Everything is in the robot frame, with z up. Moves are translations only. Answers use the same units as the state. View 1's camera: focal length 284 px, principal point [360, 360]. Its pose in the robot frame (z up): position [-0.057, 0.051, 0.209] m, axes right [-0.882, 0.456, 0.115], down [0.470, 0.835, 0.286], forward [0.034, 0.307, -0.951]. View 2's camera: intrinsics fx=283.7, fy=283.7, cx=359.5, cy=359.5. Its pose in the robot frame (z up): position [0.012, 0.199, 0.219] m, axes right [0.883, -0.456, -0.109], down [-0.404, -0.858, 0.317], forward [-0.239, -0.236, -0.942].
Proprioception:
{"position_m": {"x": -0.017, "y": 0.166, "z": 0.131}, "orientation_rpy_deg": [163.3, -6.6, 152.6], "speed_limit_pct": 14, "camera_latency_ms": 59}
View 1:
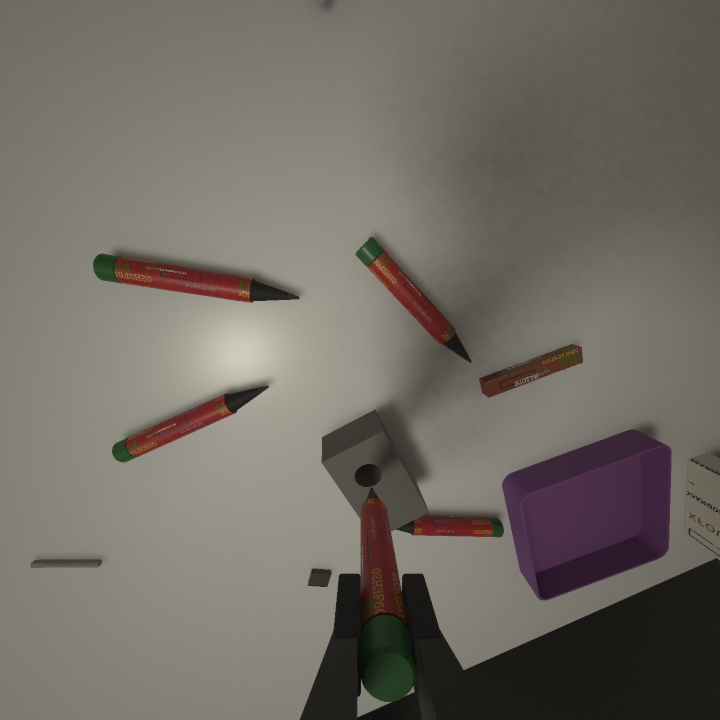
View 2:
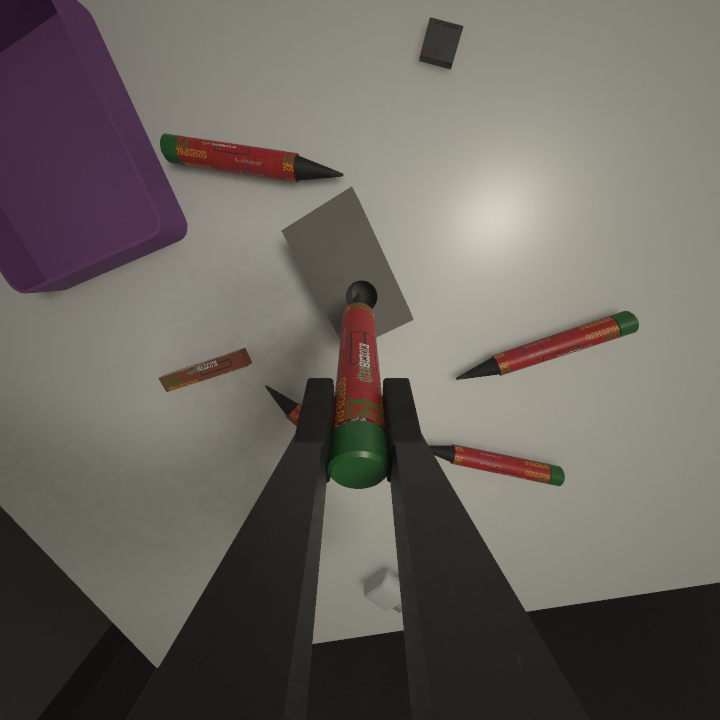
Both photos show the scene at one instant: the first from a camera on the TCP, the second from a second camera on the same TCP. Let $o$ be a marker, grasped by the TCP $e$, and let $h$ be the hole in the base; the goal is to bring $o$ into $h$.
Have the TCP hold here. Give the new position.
{"x": -0.017, "y": 0.166, "z": 0.131}
